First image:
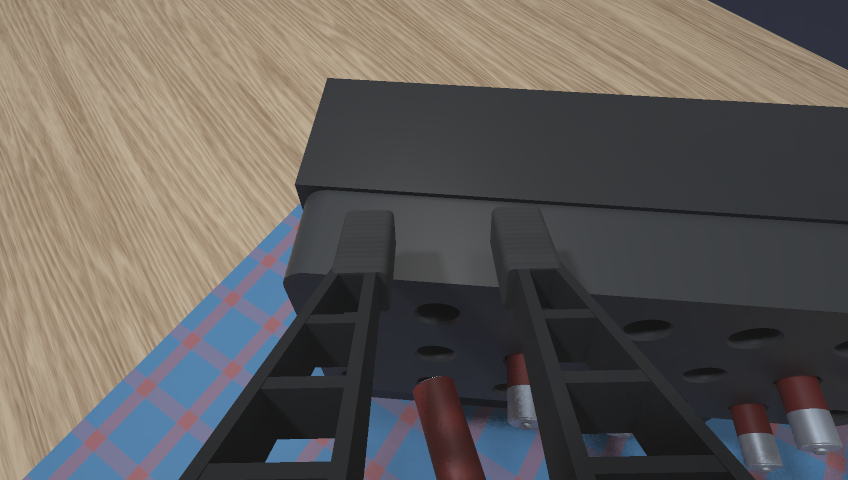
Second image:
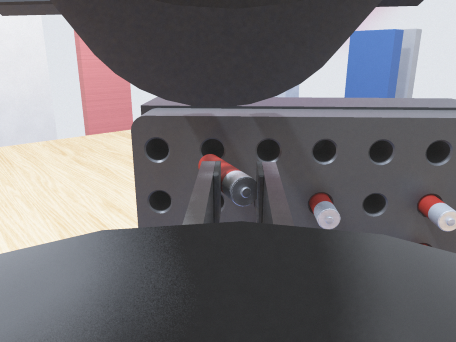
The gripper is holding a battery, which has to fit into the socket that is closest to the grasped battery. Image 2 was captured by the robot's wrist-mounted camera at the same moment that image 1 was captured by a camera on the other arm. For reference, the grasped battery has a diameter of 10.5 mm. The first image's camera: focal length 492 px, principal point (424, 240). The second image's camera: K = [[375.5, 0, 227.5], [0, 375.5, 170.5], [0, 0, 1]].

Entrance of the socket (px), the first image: (438, 314)
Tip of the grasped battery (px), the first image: (432, 385)
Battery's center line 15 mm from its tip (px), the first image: (450, 445)
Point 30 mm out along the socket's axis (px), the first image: (429, 432)
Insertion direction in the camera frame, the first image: [0.08, -0.82, 0.57]
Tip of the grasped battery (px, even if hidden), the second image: (209, 165)
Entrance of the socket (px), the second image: (212, 150)
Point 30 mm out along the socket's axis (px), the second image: (207, 168)
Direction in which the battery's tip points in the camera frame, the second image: [-0.32, -0.21, 0.92]
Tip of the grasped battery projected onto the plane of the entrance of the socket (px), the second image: (212, 155)
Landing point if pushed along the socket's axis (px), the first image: (437, 318)

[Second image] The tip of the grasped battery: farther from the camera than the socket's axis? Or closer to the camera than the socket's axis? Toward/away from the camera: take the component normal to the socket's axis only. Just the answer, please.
Farther

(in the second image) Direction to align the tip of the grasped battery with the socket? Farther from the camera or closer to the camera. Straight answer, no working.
Closer

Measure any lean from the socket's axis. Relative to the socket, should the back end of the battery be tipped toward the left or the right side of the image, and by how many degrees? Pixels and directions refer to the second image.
Toward the left side, 18.4 degrees

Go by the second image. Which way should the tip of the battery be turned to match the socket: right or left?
Right

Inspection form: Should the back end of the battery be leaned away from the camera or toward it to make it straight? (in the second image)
The back end should be leaned 9.7° away from the camera.

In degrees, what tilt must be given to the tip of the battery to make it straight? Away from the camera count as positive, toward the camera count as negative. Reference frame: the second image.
-9.7°
